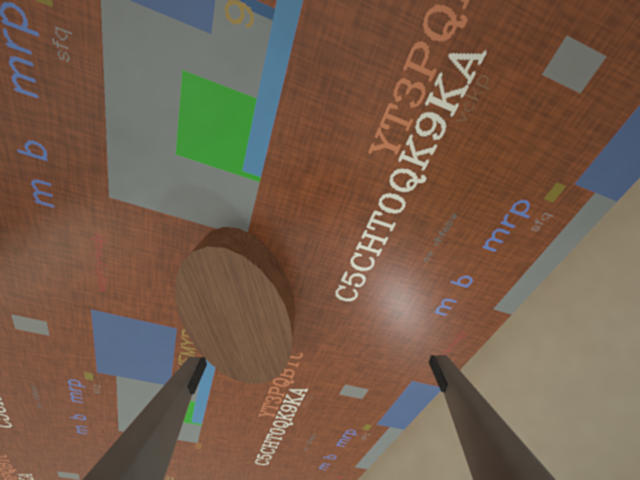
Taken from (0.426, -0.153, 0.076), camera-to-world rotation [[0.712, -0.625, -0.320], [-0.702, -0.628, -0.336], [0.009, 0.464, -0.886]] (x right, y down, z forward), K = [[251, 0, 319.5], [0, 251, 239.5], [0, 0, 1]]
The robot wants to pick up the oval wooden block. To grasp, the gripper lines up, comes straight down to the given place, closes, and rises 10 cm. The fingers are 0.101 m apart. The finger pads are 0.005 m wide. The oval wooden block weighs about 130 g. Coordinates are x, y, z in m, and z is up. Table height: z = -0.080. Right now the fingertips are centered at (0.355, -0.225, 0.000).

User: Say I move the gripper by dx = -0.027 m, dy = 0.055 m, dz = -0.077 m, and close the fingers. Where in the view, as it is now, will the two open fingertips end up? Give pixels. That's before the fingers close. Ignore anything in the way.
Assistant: (159, 242) and (307, 241)

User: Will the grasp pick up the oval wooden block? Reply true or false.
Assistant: false

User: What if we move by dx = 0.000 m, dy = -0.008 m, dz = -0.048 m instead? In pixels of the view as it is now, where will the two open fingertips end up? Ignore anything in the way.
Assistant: (247, 299) and (406, 298)

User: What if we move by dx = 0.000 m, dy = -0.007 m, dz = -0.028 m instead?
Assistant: (236, 322) and (416, 321)

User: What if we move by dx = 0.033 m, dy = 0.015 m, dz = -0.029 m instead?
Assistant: (242, 262) and (446, 262)

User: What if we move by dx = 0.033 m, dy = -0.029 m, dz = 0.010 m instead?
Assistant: (303, 377) and (545, 375)

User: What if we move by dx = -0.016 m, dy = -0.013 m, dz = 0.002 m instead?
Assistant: (208, 391) and (416, 389)

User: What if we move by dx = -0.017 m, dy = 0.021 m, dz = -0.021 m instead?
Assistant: (168, 321) and (362, 320)

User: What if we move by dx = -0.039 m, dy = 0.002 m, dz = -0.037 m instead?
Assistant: (191, 336) and (351, 335)

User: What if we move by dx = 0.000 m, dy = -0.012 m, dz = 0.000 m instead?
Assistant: (227, 371) and (442, 369)
